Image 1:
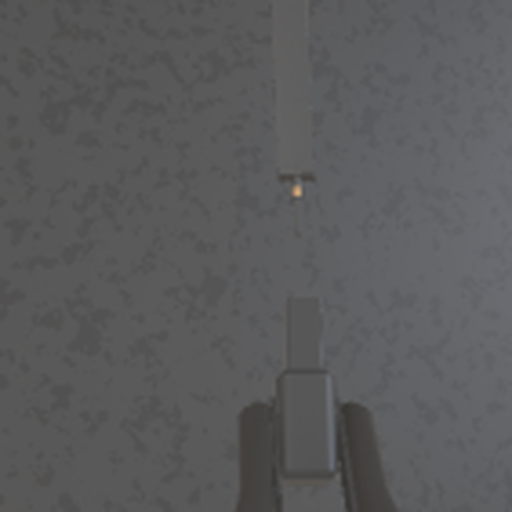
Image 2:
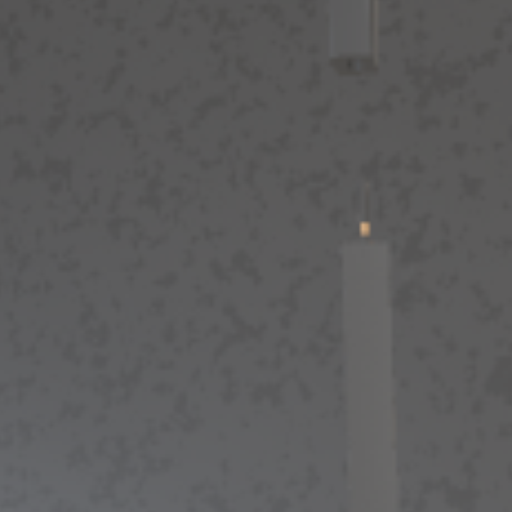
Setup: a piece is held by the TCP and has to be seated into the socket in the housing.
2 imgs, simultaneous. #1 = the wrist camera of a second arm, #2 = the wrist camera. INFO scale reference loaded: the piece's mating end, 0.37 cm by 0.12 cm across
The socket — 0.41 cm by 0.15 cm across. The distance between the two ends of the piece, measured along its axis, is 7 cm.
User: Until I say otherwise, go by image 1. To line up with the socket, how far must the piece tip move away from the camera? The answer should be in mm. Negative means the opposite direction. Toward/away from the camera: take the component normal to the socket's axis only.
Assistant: -5.4

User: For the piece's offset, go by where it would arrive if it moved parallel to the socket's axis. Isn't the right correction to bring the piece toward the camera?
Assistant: Yes

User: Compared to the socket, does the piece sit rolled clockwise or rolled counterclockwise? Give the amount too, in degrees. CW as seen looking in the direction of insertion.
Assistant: Hard to tell from this view: somewhere between 22° clockwise and 44° counterclockwise. A closer look or another angle would help.

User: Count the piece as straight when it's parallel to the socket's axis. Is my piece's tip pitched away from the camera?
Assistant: Yes.

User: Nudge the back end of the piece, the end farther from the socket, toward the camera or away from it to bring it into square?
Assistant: Away from it
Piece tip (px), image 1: (298, 236)
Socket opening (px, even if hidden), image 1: (302, 305)
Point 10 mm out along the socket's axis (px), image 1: (301, 237)
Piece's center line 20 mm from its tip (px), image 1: (293, 103)
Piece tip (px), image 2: (363, 182)
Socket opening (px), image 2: (354, 65)
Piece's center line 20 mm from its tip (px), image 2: (368, 347)
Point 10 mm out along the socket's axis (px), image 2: (357, 153)
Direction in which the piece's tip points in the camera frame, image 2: [-0.02, -0.97, 0.23]
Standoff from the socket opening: 12.1 mm
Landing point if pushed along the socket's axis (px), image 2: (360, 78)
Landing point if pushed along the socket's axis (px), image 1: (300, 316)
